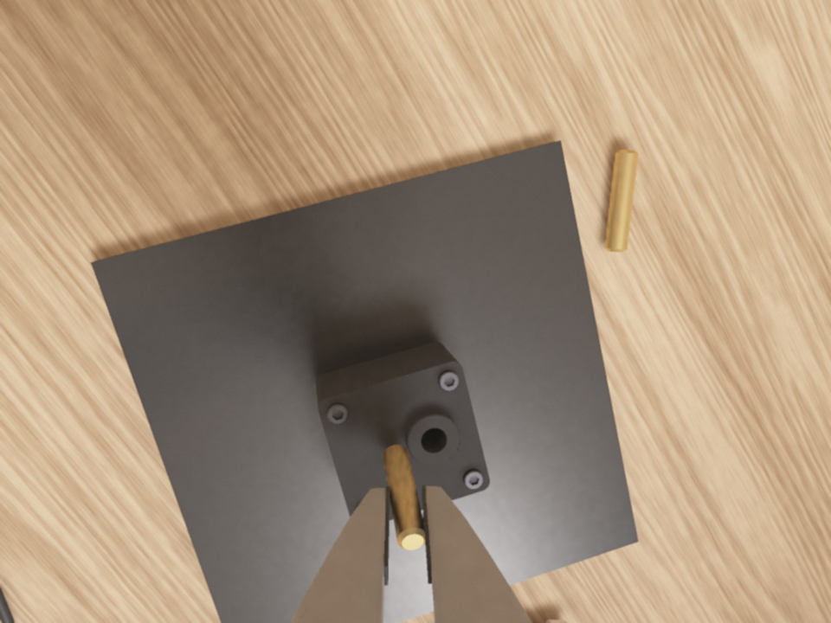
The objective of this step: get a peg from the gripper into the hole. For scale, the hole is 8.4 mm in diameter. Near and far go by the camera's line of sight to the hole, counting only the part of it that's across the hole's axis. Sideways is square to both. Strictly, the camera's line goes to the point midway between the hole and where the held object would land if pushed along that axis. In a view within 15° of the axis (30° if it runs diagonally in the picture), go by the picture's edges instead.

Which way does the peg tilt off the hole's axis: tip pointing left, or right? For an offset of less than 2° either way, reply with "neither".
Right
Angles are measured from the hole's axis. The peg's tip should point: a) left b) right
a
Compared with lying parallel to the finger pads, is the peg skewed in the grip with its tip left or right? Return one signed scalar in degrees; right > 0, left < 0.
-7
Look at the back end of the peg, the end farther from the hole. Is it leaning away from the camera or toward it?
Away
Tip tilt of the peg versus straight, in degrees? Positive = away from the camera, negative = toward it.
-17°
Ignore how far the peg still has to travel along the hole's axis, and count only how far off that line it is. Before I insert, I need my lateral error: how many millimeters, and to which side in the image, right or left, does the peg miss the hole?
12.6 mm, left
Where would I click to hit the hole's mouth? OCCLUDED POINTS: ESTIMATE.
[434, 440]
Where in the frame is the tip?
[395, 452]
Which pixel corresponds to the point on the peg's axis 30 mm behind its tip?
[409, 525]
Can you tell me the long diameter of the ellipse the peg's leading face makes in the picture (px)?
19 px
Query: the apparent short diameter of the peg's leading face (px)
14 px
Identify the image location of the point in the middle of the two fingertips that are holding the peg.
[405, 493]
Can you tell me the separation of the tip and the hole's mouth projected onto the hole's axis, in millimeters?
1.0 mm
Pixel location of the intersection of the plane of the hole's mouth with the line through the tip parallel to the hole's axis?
[394, 451]
